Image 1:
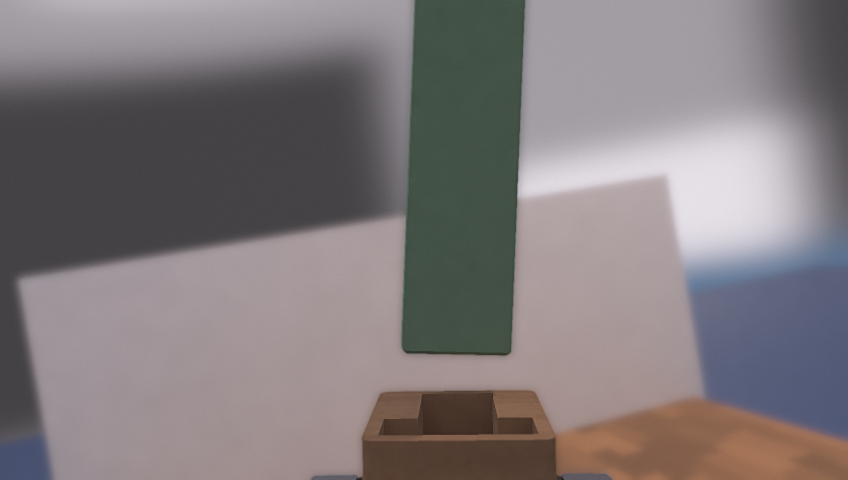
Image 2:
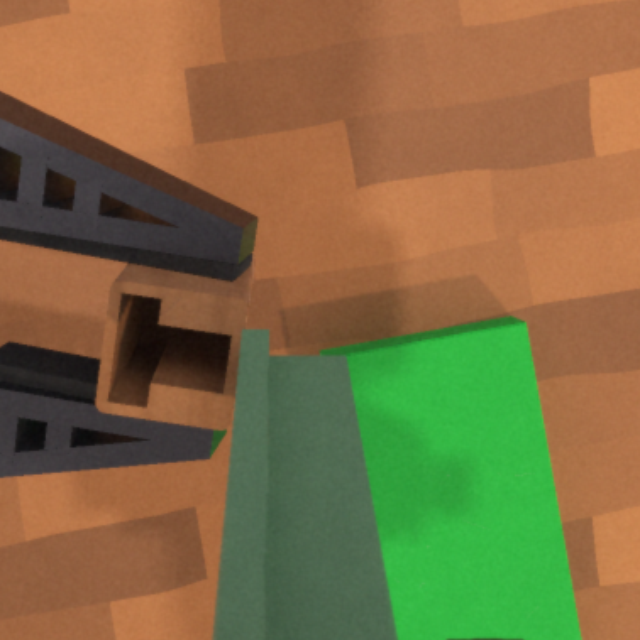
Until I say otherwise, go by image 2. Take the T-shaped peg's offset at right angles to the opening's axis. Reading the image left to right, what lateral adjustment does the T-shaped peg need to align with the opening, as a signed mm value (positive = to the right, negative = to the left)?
-15 mm

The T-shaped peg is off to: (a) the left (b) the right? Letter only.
b

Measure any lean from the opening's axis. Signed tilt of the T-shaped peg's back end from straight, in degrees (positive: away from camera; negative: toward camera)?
+3°

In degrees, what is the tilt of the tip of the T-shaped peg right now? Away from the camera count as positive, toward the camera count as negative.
-3°

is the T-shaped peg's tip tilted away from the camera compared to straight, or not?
no

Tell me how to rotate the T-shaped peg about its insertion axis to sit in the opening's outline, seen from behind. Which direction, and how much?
Clockwise, 8 degrees

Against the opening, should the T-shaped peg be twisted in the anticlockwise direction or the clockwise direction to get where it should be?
clockwise

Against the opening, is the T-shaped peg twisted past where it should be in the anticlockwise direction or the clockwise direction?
anticlockwise
